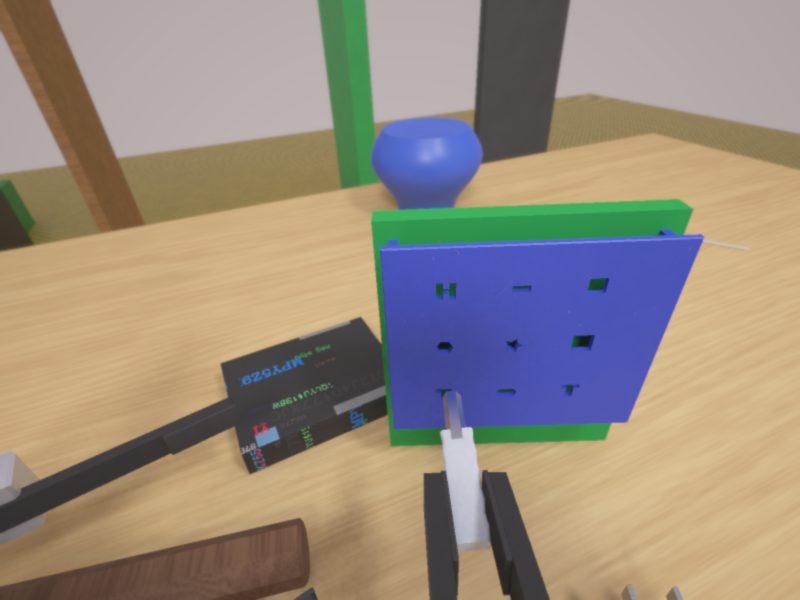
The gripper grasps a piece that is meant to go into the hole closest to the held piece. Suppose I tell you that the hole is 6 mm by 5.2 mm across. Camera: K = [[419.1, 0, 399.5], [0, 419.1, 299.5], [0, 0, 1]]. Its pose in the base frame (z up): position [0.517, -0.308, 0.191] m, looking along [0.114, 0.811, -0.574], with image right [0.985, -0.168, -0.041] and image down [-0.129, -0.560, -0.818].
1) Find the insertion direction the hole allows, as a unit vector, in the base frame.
[0.17, 0.99, 0.00]
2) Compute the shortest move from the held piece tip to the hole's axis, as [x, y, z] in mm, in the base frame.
[0.2, 0.0, -2.6]
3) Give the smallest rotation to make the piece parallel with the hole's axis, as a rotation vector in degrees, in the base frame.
[0, 0, 0]
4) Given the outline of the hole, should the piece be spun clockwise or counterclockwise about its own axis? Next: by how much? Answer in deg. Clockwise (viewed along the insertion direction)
clockwise, 8°
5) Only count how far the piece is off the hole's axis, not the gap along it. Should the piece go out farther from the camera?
Yes
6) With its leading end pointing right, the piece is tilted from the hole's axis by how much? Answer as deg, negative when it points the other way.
0
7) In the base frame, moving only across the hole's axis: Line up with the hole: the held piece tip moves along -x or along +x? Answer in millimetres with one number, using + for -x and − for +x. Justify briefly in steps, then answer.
Move right ≈ -0.1 mm, along [0.98, -0.16, 0.12]
Move farther from the camera ≈ 2.6 mm, along [0.12, -0.02, -0.99]
x: -0.1 × 0.98 + 2.6 × 0.12 = 0.2 mm
Final answer: -0.2
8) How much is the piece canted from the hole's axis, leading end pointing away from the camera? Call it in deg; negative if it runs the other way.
0
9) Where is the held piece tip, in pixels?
(451, 396)
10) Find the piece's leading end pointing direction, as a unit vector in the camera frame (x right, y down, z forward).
[0.00, -0.58, 0.82]
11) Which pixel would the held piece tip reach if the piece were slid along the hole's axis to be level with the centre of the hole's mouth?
(444, 341)
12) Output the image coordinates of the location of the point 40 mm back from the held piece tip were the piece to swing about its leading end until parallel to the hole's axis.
(471, 543)
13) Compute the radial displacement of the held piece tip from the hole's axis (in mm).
2.6 mm
